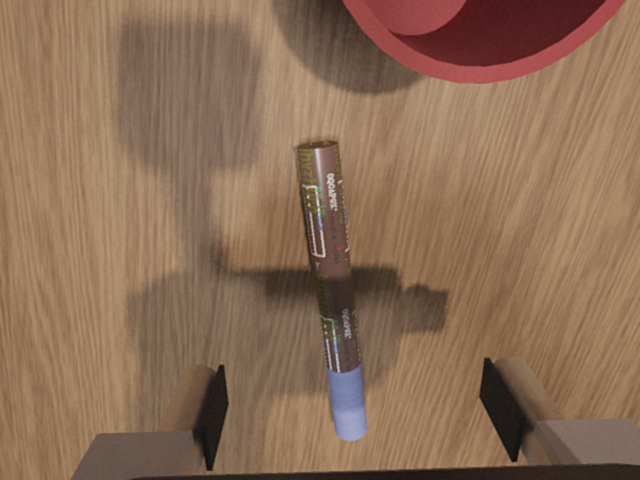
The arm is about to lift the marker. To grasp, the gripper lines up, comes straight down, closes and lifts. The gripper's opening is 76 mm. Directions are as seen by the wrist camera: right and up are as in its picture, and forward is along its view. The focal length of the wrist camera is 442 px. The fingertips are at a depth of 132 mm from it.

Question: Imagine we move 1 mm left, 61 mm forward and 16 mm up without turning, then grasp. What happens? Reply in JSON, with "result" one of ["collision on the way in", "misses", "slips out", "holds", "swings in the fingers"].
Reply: {"result": "holds"}

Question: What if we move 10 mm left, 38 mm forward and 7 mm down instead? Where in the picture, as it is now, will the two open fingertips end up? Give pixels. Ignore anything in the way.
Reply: (222, 369) and (420, 364)

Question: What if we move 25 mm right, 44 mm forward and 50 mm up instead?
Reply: (311, 222) and (502, 217)

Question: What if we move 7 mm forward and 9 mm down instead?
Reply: (231, 406) and (472, 399)

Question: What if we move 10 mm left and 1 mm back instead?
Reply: (192, 385) and (448, 378)

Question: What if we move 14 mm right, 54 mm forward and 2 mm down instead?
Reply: (286, 346) and (467, 341)

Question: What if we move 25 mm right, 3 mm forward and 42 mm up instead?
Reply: (311, 243) and (560, 236)

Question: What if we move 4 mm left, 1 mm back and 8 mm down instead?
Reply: (211, 412) and (467, 404)
